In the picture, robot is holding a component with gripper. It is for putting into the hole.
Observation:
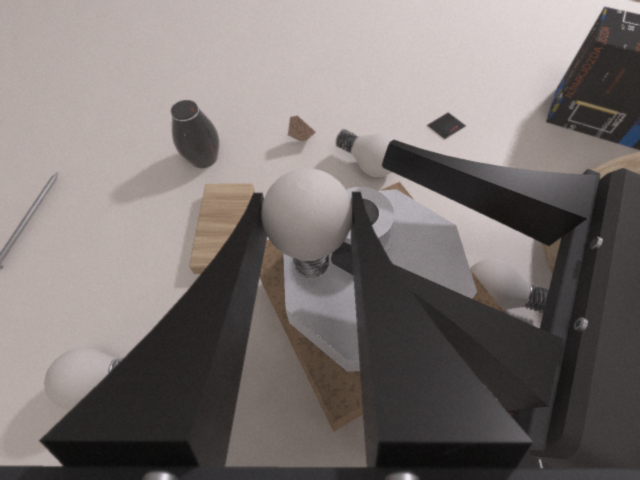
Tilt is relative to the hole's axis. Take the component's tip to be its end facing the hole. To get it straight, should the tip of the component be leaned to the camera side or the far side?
Lean it 3° to the far side.
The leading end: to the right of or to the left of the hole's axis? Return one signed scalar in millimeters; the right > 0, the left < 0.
-19.6
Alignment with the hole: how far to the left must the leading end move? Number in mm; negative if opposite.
-19.6
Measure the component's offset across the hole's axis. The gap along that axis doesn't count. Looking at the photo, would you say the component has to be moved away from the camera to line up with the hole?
Yes
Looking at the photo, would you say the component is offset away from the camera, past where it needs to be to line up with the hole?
No
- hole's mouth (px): (361, 212)
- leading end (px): (311, 263)
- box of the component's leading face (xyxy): [294, 248, 328, 278]
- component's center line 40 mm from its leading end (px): (305, 197)
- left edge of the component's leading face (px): (294, 262)
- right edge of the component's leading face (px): (328, 263)
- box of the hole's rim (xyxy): [343, 198, 379, 227]
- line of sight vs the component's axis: 30°
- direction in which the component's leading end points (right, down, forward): [0.02, 0.55, 0.83]
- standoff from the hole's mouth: 2.4 mm
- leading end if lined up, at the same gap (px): (361, 209)
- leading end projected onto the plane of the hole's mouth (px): (311, 266)
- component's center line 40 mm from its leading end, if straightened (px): (305, 201)
